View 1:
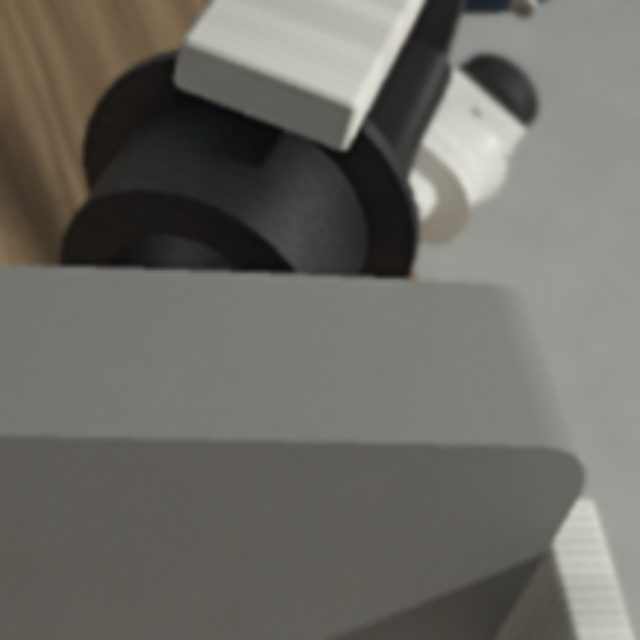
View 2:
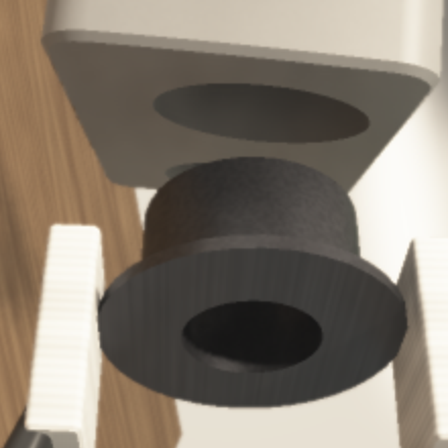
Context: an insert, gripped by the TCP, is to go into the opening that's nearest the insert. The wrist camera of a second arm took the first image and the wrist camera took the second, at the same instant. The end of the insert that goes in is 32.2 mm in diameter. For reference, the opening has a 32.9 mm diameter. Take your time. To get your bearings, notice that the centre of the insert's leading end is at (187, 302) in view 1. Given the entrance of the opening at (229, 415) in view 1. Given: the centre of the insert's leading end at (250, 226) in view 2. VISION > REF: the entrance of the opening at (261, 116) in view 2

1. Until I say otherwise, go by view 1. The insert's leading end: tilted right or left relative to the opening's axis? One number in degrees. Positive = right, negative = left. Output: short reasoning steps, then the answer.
Leading end at (187, 302)
10 mm back along its center line: (220, 246)
If it were straight, that would be at (178, 242)
The difference has a component of 41.0 px right
At about 8.46 px/mm, that's 41.0 / 8.46 = 4.8 mm
Its tail end leans asin(4.8 / 10) = 29° that way, so its leading end points left
Final answer: -29

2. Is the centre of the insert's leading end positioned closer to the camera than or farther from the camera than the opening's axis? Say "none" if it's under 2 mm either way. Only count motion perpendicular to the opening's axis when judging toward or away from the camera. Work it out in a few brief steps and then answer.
View 1: leading end at (187, 302), opening at (229, 415)
View 2: leading end at (250, 226), opening at (261, 116)
Let g be the gap along the axis, d the offset away from view 1's camera, and s the offset to the right in view 1
s ≈ -2.8 mm
In view 1 it looks 13.4 mm out along the axis: 0.78 g - 0.63 d - 0.01 s = 13.4
In view 2 it looks 0.0 mm across the axis (right is positive): -0.96 d + 0.29 s = 0.0
Solving: g = 16.5 mm, d = -0.8 mm
Final answer: none
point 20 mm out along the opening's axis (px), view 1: (208, 282)
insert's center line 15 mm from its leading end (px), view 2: (251, 311)
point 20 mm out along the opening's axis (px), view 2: (248, 247)
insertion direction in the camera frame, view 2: [0.10, -0.98, 0.17]
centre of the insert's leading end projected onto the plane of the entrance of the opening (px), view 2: (260, 121)
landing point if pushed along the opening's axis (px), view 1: (203, 414)
